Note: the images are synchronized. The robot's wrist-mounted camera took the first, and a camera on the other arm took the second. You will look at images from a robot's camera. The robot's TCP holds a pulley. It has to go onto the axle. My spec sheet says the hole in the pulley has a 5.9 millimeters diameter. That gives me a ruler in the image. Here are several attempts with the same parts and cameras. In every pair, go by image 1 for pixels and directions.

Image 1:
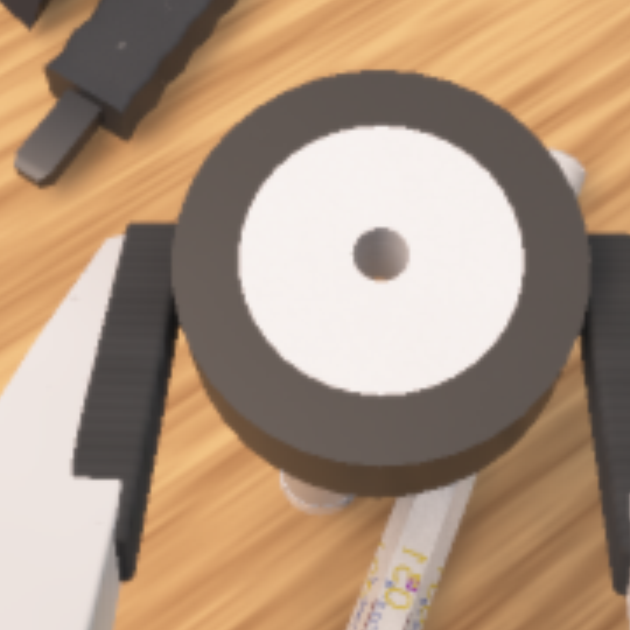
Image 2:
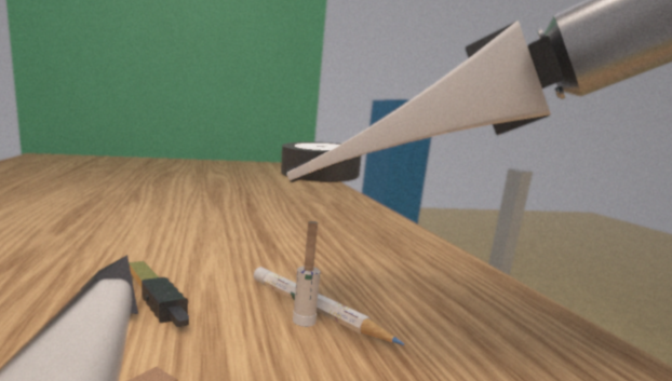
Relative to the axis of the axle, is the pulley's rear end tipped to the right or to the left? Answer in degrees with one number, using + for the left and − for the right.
2.8
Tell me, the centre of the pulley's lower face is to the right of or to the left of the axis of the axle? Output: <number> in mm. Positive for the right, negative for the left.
4.0
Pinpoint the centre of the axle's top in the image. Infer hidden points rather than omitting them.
(334, 369)
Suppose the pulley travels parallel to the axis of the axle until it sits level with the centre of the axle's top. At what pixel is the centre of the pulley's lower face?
(365, 369)

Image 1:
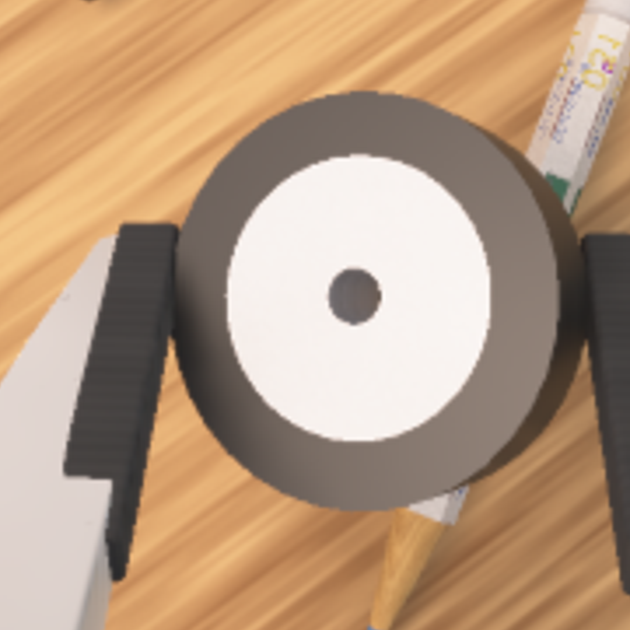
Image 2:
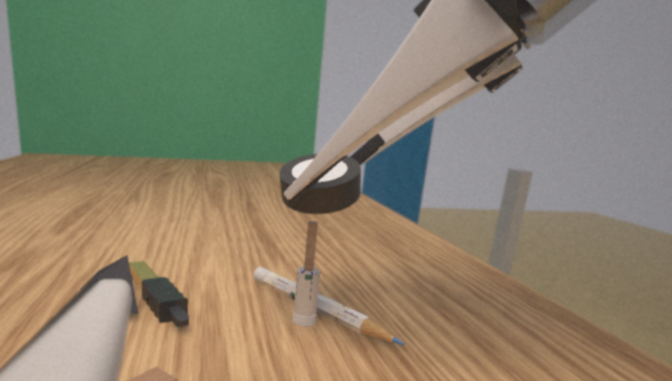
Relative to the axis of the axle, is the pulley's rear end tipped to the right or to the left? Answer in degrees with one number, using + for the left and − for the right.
19.6
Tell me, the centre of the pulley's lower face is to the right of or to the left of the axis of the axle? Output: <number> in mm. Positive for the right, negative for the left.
1.6
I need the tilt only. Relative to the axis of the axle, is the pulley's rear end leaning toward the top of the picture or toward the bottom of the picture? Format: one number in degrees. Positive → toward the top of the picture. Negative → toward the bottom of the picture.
0.6
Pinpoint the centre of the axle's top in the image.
(387, 280)
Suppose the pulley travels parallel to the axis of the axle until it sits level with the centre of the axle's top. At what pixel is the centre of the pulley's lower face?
(400, 300)

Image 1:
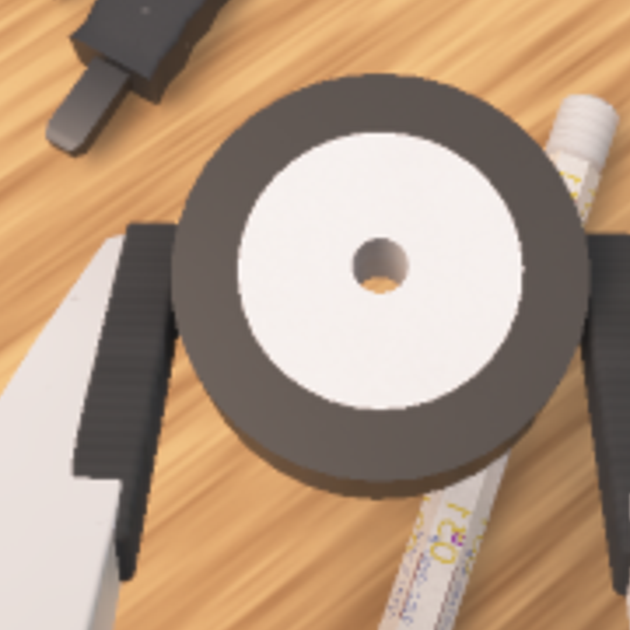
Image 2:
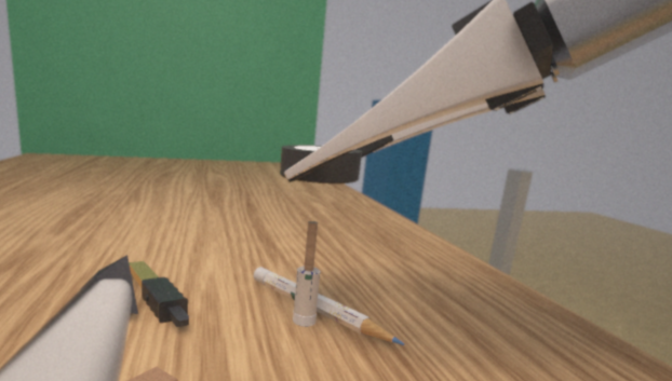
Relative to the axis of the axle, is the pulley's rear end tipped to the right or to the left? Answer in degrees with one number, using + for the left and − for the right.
0.0
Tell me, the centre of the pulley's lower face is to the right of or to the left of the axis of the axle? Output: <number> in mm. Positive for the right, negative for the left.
2.1
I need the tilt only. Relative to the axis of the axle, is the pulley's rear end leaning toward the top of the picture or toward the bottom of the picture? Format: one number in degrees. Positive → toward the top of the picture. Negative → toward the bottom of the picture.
0.0
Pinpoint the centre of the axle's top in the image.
(361, 349)
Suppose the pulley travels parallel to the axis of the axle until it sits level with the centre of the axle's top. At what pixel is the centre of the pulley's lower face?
(378, 351)

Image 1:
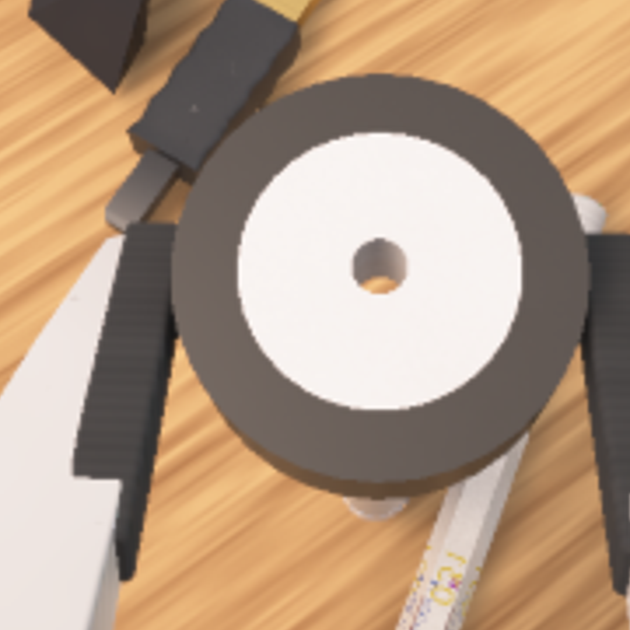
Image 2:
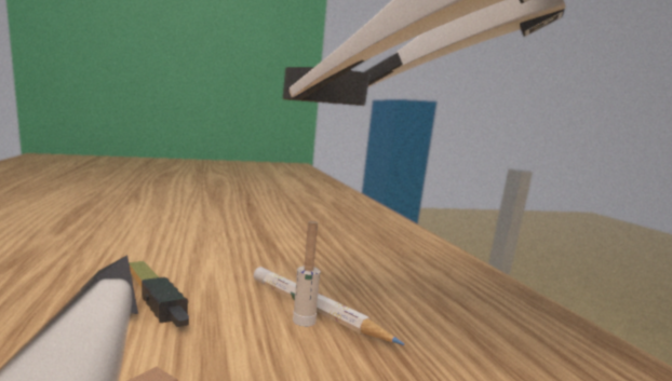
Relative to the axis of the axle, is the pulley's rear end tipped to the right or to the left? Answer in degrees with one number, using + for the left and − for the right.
0.4
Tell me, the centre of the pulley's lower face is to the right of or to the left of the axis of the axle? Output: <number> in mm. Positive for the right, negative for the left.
0.0
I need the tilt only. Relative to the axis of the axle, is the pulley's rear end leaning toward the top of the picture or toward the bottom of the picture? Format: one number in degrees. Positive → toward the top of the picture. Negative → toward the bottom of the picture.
-2.0
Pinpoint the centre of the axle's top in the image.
(377, 419)
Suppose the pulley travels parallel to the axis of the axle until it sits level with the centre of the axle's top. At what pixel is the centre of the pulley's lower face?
(377, 419)

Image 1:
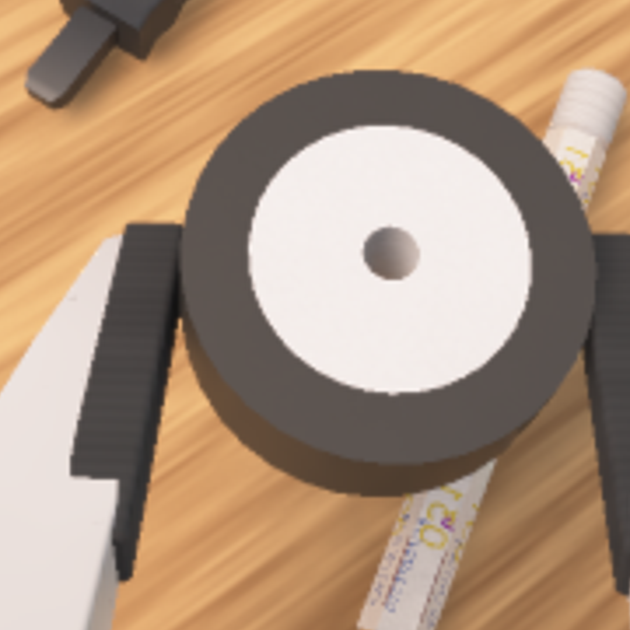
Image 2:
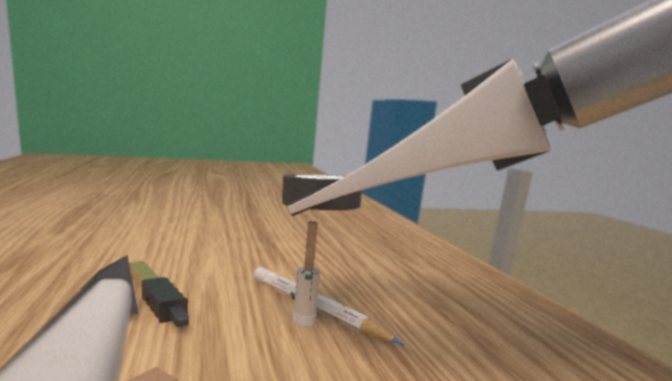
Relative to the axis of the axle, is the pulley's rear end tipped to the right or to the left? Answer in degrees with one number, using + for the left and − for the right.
-2.9
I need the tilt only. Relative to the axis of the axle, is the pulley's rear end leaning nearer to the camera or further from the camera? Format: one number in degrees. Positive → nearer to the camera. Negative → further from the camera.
-4.0
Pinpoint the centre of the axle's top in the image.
(370, 297)
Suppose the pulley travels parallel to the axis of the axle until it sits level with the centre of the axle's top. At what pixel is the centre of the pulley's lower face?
(368, 327)

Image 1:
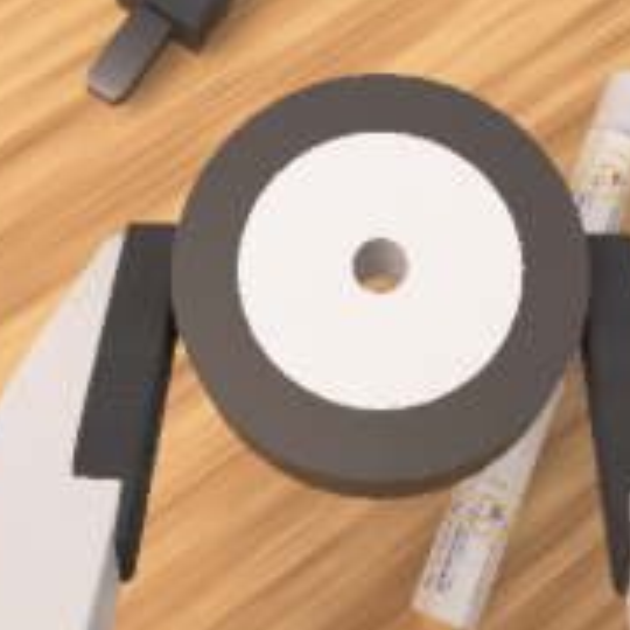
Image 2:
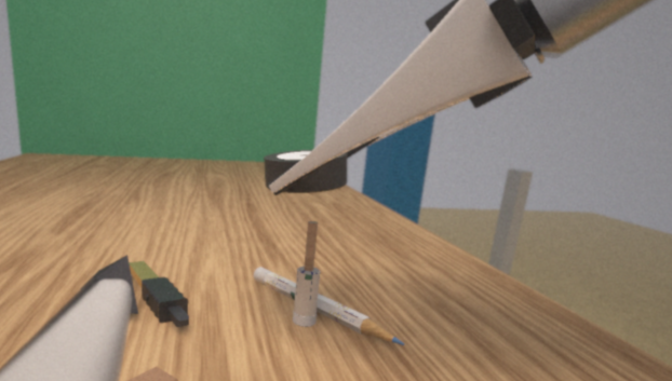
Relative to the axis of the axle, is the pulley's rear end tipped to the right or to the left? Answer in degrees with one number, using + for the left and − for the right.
4.4
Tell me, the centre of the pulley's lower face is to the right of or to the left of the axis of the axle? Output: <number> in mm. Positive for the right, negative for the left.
-10.6
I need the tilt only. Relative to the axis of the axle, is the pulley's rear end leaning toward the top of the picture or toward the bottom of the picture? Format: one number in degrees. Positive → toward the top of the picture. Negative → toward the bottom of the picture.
4.7
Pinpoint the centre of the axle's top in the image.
(447, 346)
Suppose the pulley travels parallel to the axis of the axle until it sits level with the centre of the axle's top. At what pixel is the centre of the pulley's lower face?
(364, 332)
